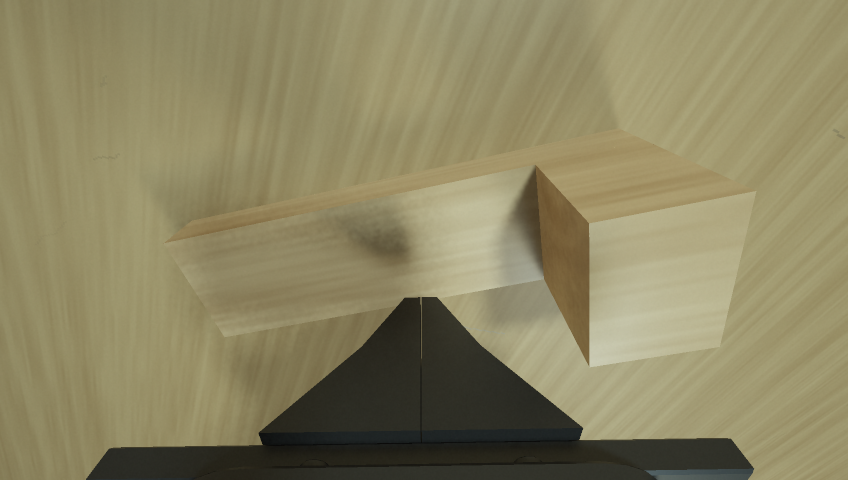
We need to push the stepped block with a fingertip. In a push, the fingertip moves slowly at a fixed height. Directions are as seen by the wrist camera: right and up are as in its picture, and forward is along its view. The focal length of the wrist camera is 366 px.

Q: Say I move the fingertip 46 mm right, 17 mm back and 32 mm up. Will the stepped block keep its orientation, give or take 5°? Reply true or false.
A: true

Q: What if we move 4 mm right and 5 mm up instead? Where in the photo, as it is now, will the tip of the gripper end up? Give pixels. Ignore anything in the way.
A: (433, 289)

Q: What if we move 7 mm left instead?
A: (399, 306)

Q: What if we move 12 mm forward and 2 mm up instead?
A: (421, 293)

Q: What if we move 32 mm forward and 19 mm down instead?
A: (421, 339)

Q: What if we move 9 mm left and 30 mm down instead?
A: (390, 404)
